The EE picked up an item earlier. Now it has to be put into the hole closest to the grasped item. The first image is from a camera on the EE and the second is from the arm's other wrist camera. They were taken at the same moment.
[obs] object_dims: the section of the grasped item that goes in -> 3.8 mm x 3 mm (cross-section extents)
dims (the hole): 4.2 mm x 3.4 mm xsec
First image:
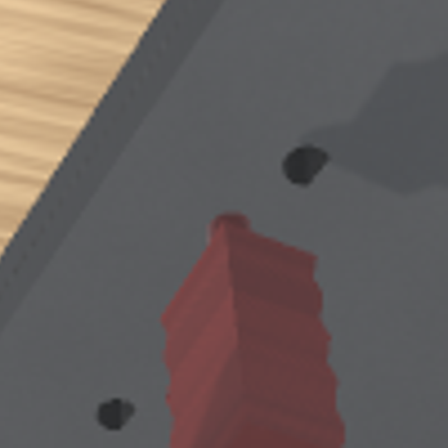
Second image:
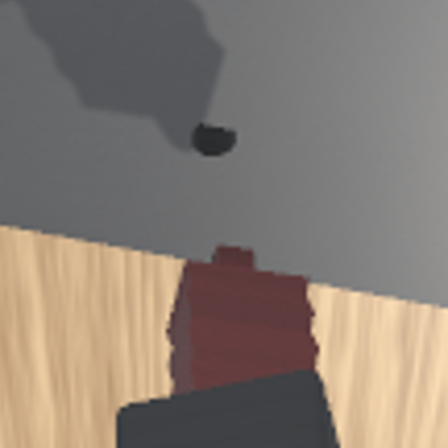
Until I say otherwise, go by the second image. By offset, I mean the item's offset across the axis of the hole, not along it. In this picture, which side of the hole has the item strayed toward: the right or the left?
It has strayed toward the right.
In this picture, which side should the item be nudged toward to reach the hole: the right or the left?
It should be nudged toward the left.
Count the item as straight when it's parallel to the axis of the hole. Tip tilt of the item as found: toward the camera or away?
As found, the tip is tilted 2.3° away from the camera.
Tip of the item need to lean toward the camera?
Yes
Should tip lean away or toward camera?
toward
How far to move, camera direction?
6.9 mm toward the camera.
